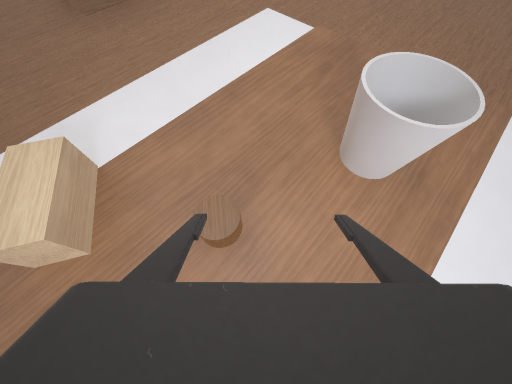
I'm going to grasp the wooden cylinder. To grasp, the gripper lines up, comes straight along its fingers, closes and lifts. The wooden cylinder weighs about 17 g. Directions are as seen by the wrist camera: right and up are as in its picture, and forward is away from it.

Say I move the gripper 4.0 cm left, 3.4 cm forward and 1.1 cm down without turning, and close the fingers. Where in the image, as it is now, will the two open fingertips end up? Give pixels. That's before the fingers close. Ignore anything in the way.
(166, 224) and (268, 225)

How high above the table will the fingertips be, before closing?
1.8 cm

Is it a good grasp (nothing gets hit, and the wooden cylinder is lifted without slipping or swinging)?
Yes.

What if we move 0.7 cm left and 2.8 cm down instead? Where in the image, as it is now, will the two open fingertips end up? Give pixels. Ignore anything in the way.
(196, 259) and (324, 260)

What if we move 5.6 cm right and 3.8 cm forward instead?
(285, 210) and (384, 211)
